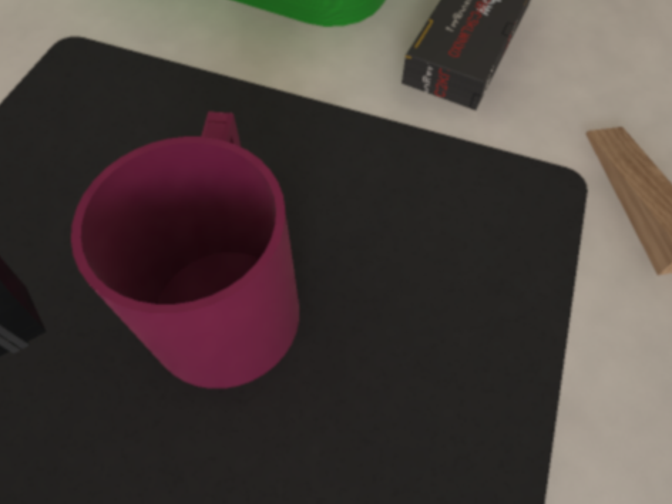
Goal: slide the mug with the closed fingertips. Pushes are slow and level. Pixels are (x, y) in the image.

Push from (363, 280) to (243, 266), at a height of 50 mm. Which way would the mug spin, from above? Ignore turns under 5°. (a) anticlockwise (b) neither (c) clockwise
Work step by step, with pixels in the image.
In the image, it goes mostly left.
The center of mass is at (212, 269). Projected to the push's height, it's at (209, 263).
The push's line passes through the center of mass.
Pushing left, through the center of mass, slides it with almost no turn.
Answer: b
